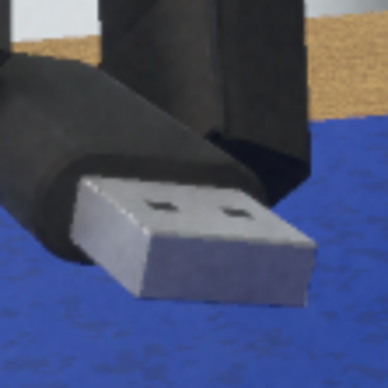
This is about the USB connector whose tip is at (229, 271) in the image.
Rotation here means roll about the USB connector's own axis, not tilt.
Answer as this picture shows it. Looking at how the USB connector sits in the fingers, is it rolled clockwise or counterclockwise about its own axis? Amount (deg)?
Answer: 12 deg counterclockwise

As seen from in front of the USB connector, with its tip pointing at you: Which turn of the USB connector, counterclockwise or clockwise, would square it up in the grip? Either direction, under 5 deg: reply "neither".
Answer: clockwise

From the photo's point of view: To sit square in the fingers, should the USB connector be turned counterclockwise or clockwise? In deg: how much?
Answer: 12 deg clockwise
